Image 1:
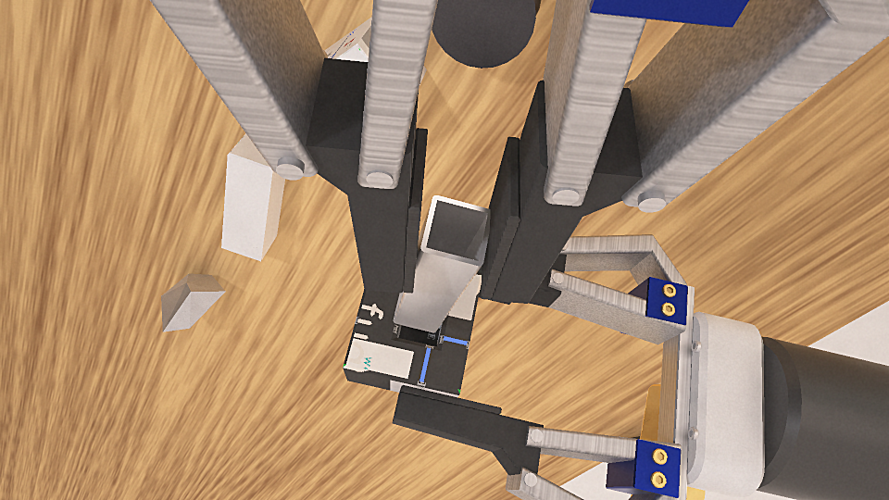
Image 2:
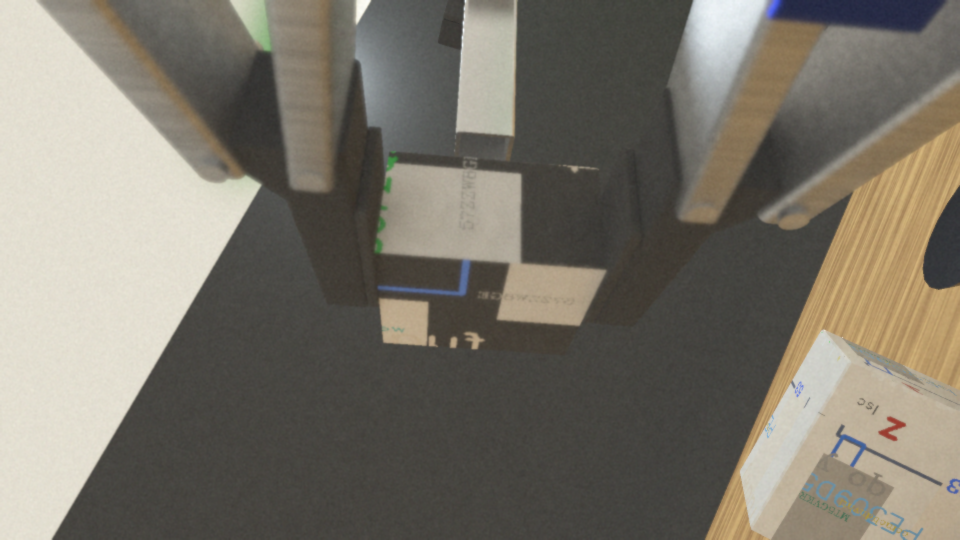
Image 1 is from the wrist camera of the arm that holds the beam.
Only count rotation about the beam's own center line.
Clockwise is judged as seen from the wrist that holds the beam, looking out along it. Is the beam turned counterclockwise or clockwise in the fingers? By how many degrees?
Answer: Clockwise, 8°
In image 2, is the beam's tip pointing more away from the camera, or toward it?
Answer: Toward
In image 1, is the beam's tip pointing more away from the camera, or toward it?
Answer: Away
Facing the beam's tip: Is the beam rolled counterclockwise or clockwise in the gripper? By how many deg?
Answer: Counterclockwise, 8°
